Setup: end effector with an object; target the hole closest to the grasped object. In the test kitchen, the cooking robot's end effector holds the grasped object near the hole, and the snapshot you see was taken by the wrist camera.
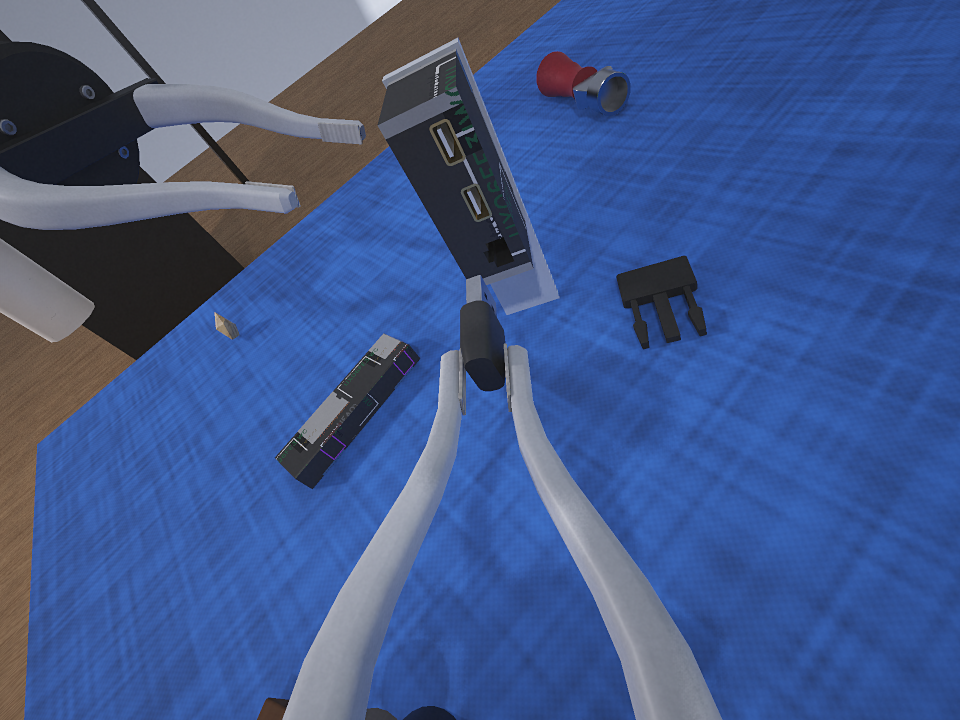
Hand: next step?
It's lined up and straight, so push it straight in.
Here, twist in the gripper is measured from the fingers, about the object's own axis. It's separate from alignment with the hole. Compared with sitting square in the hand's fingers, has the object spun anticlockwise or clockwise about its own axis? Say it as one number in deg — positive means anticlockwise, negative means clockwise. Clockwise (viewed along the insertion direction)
17
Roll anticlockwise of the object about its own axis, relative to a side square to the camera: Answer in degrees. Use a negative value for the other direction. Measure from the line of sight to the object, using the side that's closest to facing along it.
21
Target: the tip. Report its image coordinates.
[481, 291]
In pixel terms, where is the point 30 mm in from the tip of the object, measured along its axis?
[485, 373]
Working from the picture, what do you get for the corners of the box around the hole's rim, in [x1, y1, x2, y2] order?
[462, 185, 490, 220]
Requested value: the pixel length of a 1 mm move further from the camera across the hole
2.6
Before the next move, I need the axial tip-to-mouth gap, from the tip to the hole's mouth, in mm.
46.8 mm
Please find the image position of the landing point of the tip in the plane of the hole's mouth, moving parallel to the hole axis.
[476, 203]
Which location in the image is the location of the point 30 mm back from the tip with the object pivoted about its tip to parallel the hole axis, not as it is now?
[485, 373]
